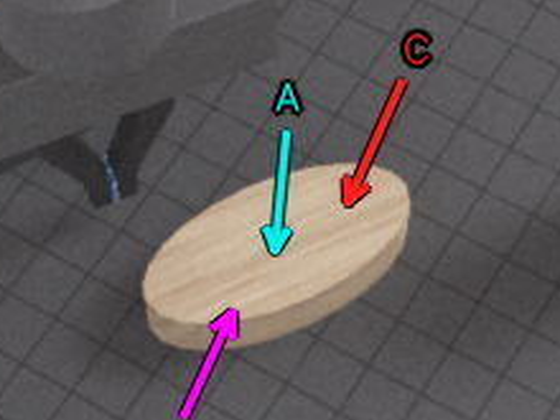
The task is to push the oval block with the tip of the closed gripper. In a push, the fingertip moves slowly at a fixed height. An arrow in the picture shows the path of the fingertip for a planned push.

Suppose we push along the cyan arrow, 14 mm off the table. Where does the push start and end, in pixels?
From (286, 132) to (274, 250)

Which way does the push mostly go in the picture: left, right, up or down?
down

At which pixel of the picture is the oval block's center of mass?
(277, 256)

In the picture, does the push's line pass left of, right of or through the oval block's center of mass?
Through it

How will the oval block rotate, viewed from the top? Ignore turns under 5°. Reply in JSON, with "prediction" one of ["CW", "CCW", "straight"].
{"prediction": "straight"}
